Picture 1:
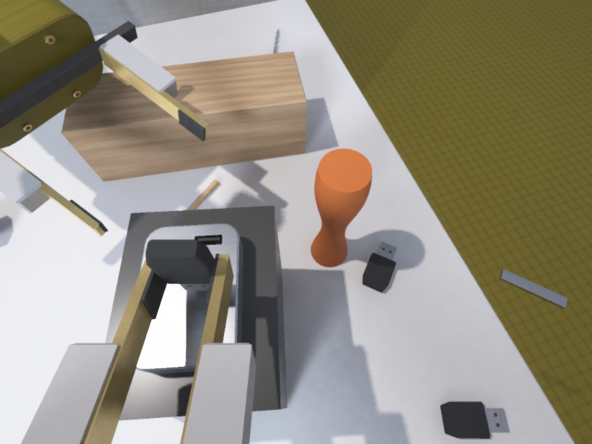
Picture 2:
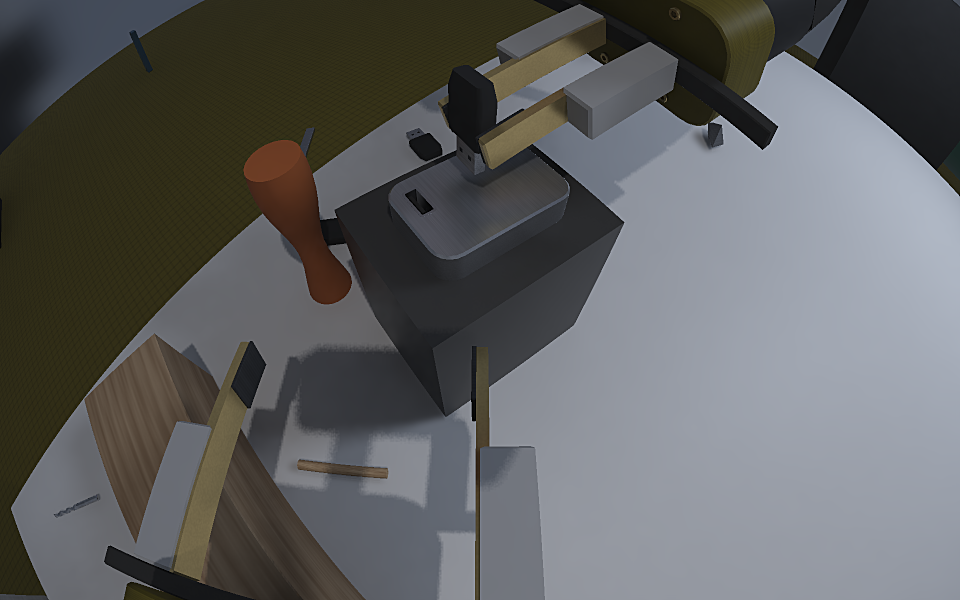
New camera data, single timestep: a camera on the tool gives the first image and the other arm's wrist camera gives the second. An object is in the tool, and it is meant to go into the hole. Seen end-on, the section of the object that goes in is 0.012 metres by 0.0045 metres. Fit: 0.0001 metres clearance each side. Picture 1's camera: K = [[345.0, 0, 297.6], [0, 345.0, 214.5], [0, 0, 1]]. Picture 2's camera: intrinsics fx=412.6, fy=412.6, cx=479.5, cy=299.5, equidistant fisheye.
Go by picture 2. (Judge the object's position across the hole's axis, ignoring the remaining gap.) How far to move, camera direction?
12 mm toward the camera.
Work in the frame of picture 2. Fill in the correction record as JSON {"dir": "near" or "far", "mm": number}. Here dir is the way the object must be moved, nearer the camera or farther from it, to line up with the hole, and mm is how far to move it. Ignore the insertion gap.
{"dir": "near", "mm": 12}
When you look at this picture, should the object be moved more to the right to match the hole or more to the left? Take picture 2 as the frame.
left
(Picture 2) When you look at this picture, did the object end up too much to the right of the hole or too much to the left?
right
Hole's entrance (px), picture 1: (208, 240)
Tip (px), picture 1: (201, 284)
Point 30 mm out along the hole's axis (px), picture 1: (189, 205)
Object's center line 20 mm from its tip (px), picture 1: (186, 266)
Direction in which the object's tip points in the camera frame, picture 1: [0.00, 0.48, 0.88]
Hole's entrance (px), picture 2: (418, 201)
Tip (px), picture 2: (470, 163)
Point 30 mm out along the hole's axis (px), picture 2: (410, 132)
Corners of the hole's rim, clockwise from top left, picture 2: (404, 194), (415, 188), (434, 209), (422, 215)
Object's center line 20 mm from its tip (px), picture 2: (471, 118)
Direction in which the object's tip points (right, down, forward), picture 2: [-0.03, 0.49, 0.87]
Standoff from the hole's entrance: 0.6 cm
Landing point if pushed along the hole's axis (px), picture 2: (470, 176)
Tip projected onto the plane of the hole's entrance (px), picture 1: (204, 289)
